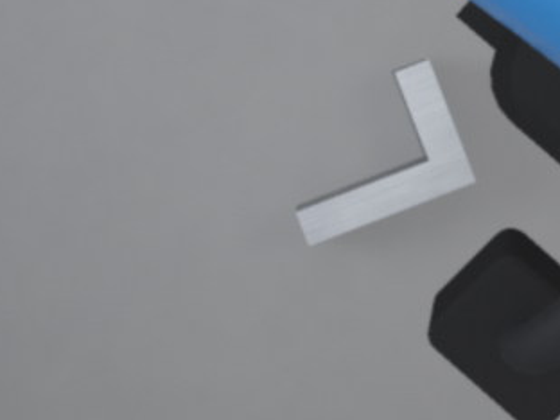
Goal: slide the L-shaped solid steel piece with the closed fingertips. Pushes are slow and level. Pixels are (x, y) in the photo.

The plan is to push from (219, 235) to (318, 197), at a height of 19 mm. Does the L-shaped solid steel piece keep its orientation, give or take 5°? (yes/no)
yes
